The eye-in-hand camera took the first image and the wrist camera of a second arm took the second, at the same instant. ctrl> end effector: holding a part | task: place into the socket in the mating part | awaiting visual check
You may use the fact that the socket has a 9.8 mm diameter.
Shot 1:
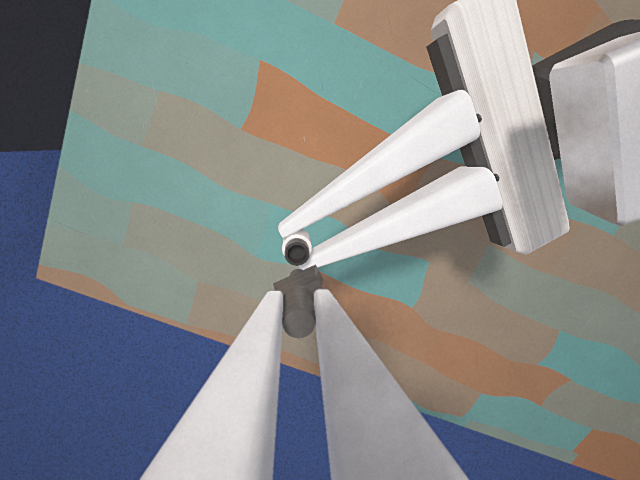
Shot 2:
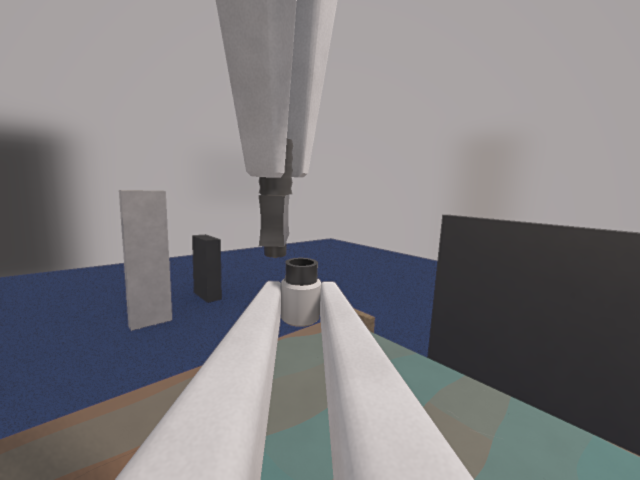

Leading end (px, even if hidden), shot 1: x=298, y=276
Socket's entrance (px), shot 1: x=297, y=254
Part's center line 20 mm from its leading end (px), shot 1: x=298, y=294
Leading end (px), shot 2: x=275, y=254
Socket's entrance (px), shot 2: x=301, y=262
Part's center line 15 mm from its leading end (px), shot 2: x=275, y=218
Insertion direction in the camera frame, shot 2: [-0.04, 0.98, 0.22]
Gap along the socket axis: 1 mm
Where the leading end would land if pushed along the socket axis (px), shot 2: x=275, y=258
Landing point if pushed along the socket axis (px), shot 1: x=298, y=275
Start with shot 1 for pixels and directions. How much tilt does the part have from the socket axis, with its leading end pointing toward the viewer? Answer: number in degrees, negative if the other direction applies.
0
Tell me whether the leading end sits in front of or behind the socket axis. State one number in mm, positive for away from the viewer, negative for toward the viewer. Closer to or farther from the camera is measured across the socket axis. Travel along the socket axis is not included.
12
